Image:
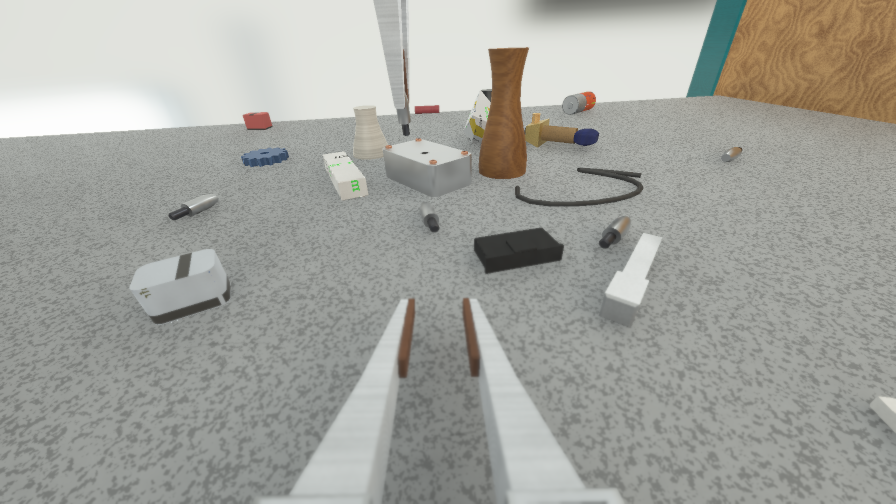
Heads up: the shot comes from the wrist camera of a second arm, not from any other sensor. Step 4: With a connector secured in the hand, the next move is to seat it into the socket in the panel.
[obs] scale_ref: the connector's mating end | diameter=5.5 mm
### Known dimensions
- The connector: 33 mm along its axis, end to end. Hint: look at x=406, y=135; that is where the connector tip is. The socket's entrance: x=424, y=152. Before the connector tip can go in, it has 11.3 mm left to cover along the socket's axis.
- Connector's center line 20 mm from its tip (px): x=402, y=109
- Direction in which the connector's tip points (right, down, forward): [0.04, 0.68, 0.74]
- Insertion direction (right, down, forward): [0.04, 0.84, 0.54]
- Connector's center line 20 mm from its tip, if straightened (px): x=403, y=107
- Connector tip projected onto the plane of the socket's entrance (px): x=408, y=149
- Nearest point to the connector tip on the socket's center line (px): x=423, y=137
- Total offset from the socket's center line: 18.2 mm
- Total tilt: 15 degrees
